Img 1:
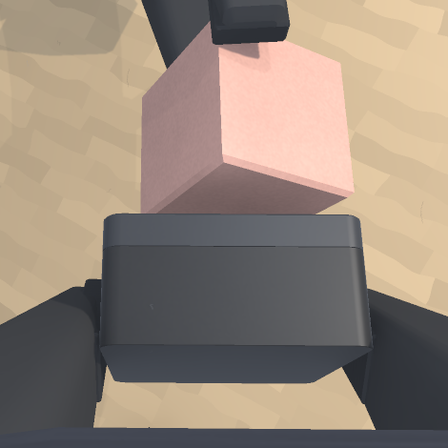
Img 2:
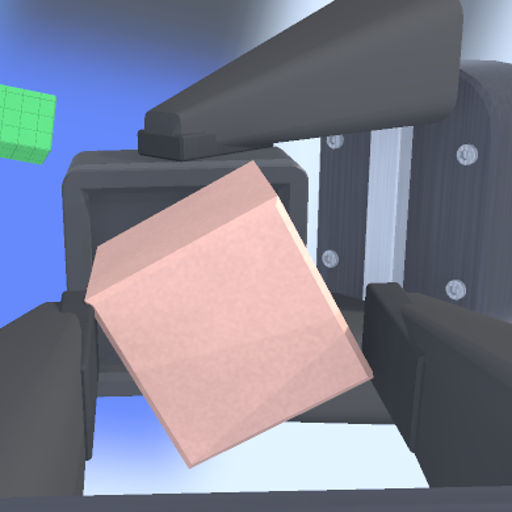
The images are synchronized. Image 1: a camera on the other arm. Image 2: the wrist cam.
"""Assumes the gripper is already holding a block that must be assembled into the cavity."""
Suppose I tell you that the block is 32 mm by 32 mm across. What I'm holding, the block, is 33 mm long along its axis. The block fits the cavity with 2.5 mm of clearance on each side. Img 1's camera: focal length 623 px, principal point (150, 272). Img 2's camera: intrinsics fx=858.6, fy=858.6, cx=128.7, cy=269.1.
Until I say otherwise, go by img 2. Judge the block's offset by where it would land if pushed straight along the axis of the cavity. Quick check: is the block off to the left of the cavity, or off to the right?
It's off to the right.
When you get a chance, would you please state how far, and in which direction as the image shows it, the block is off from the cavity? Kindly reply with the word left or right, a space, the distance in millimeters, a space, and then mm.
right 6.0 mm
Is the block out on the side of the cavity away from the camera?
No
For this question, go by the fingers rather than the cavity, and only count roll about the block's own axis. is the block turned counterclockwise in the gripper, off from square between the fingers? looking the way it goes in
yes
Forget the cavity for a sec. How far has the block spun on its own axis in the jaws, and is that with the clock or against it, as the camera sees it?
28.4 degrees against the clock
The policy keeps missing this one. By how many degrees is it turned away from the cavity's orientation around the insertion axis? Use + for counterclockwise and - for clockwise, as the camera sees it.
28.4°
